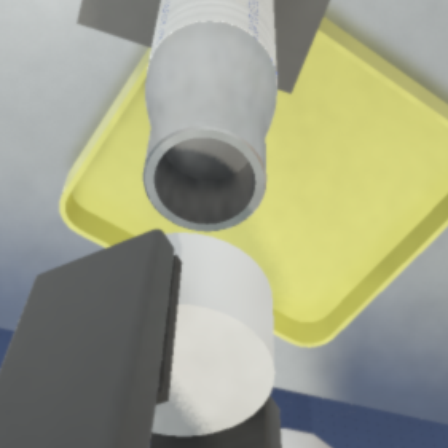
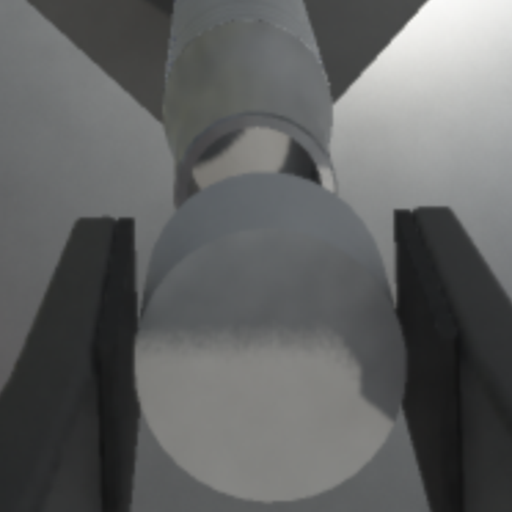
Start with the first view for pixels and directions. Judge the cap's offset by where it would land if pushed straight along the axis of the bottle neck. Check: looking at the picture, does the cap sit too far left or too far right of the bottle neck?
Too far left
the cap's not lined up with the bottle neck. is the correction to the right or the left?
to the right
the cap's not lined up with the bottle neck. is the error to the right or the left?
to the left
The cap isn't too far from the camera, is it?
Yes, it is.
